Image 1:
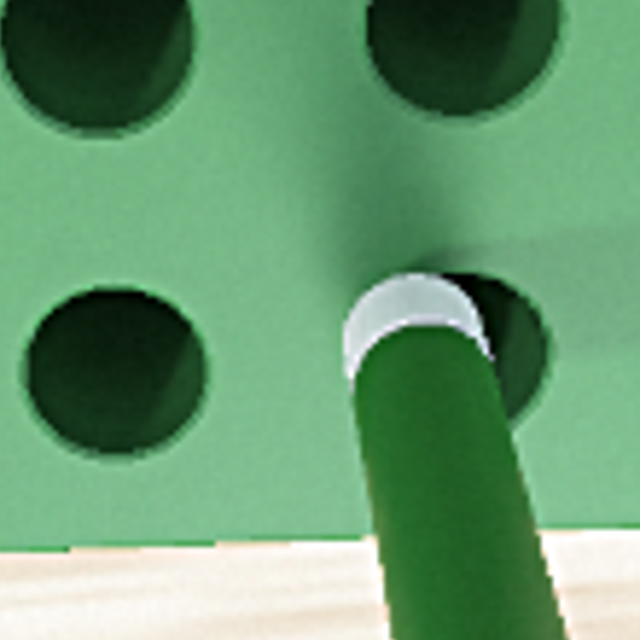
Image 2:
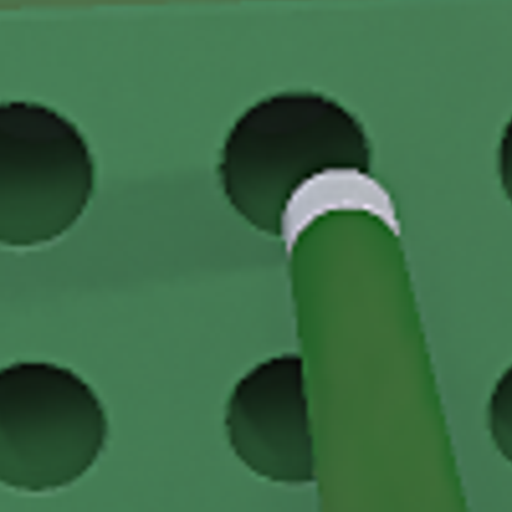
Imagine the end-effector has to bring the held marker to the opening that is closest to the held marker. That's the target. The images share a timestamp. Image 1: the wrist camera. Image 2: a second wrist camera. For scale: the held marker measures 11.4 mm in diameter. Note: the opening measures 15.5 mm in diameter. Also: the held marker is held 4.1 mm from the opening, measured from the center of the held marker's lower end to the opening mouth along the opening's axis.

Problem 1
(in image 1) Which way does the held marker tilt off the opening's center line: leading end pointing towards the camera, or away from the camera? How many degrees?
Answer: 3 deg away

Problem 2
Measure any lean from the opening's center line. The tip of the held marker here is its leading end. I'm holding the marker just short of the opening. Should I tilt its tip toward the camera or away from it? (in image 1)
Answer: Toward the camera.

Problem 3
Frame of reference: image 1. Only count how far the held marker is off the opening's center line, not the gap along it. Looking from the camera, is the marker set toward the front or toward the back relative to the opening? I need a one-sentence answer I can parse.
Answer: It is set toward the front.

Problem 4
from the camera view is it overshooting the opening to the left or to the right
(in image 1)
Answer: to the left

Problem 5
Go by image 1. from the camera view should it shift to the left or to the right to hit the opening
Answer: to the right
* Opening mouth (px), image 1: (457, 361)
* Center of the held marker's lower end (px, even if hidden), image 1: (411, 335)
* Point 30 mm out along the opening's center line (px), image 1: (494, 529)
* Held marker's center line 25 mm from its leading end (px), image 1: (439, 460)
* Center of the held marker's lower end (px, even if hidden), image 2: (338, 219)
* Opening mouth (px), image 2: (295, 168)
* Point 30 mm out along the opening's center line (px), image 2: (312, 265)
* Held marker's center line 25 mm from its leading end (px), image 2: (356, 316)
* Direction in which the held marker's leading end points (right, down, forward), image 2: [0.01, -0.51, 0.86]
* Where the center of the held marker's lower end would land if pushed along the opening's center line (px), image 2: (335, 206)
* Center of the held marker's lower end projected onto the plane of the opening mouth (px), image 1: (407, 315)

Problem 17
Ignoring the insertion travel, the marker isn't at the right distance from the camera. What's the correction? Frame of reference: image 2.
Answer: Bring it closer to the camera.

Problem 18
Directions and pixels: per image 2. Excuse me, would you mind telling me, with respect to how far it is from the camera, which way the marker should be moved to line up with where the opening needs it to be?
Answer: Nearer the camera

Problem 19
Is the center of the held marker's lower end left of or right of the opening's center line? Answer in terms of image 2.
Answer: Right
